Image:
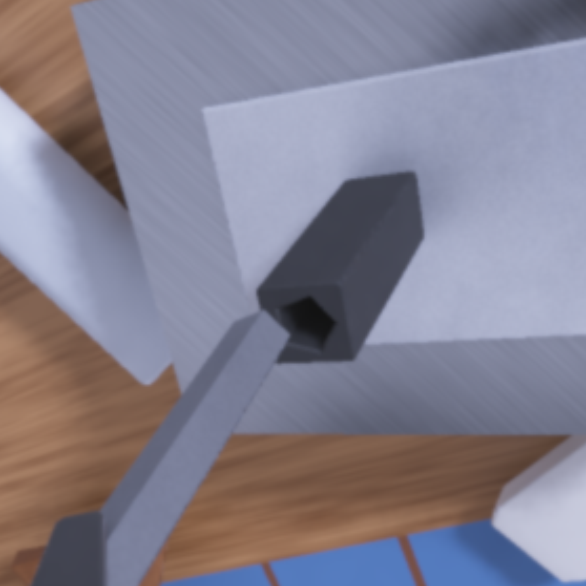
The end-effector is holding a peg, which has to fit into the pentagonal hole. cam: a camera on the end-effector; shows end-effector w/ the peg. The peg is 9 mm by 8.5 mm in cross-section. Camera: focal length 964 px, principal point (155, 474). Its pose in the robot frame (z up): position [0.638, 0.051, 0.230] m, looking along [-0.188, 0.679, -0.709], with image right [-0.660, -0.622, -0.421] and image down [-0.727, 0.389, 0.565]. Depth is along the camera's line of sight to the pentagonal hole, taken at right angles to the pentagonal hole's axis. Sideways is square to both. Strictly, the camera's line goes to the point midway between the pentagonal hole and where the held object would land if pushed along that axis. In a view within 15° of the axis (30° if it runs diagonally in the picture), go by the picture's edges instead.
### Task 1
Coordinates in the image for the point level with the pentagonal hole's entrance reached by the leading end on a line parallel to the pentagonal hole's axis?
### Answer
(282, 307)
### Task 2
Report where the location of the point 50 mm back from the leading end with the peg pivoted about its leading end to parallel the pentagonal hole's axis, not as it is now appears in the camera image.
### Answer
(113, 534)
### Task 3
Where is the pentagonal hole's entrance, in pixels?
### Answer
(305, 325)
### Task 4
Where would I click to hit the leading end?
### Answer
(262, 334)
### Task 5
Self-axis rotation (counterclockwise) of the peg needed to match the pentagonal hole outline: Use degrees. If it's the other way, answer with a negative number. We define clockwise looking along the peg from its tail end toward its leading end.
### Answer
1
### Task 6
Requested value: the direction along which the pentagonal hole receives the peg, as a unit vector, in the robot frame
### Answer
[0.00, 0.00, -1.00]
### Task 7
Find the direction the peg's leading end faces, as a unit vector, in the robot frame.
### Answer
[0.04, -0.01, -1.00]
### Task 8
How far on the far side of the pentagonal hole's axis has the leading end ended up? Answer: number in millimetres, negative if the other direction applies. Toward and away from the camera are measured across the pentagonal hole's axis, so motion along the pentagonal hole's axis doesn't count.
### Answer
-0.3
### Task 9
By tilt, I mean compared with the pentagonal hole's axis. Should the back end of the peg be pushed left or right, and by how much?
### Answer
Left, 2°
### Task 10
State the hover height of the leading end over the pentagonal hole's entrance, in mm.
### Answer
9.4 mm
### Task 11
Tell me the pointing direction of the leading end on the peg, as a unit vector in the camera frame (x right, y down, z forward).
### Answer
[0.40, -0.60, 0.69]
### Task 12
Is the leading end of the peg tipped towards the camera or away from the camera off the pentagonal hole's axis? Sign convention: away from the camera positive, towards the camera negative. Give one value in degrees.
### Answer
-1
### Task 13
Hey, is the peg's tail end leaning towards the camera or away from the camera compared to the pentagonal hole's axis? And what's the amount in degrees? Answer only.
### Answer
away, 1°
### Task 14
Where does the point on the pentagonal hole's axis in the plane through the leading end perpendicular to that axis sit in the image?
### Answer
(285, 353)
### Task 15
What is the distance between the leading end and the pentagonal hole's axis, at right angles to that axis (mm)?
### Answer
4.6 mm
